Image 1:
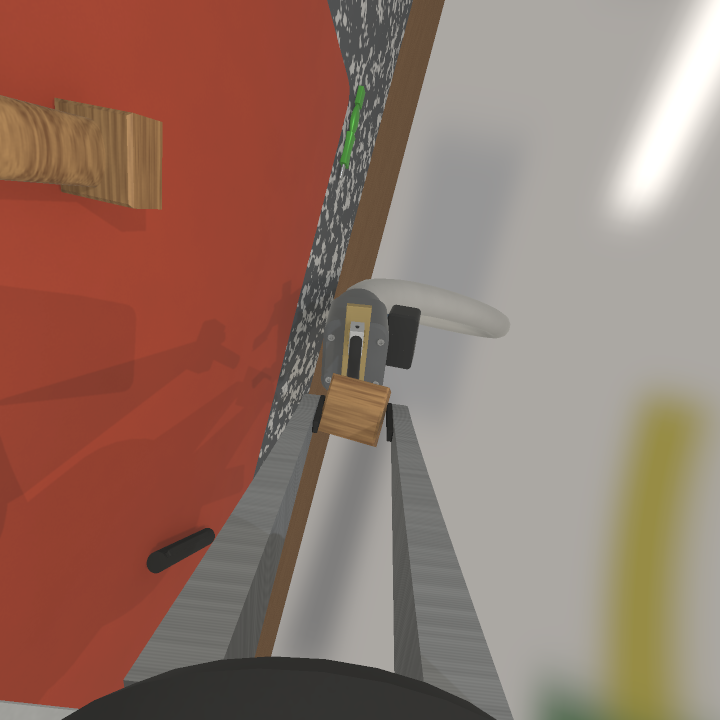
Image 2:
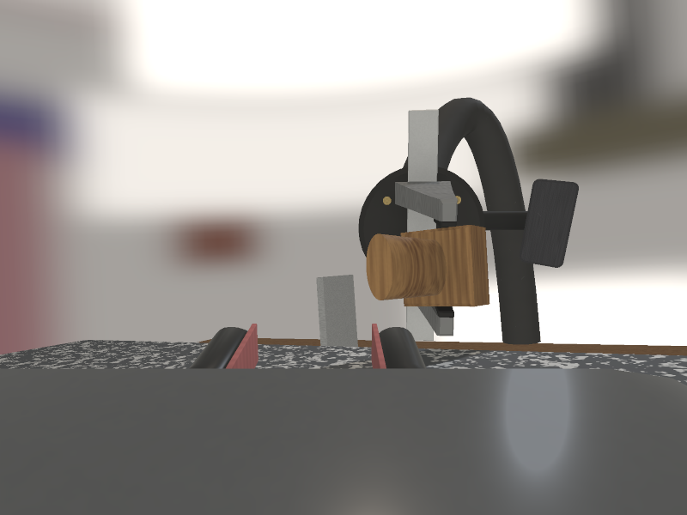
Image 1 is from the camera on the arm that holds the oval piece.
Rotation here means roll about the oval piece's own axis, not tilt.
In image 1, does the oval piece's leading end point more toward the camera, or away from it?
away
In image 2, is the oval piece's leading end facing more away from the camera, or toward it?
toward
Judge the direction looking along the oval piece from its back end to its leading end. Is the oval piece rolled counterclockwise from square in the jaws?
no
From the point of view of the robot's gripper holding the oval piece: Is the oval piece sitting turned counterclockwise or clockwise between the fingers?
clockwise
